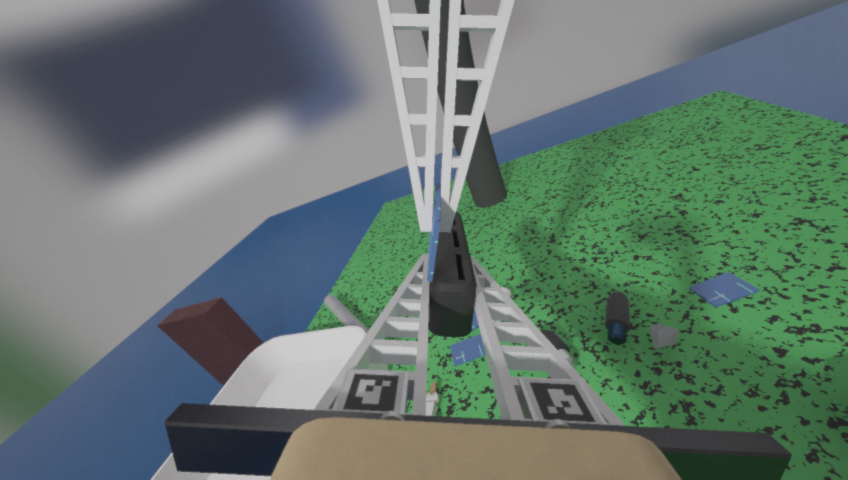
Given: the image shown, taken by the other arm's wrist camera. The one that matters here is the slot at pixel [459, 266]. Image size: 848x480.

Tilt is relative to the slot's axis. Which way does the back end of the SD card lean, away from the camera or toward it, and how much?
Toward the camera, 17 degrees.

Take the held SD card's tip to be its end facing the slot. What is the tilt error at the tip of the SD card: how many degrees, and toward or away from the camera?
17° away from the camera

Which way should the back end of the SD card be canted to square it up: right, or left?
It should be canted left.

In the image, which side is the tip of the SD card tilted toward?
Left

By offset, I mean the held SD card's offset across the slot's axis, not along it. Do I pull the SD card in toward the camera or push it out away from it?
Push it out away from the camera, 4.3 mm.

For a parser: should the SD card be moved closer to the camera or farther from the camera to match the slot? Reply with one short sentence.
It should be moved farther from the camera.

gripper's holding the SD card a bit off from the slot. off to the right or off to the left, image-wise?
to the left

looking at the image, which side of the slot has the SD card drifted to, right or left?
left
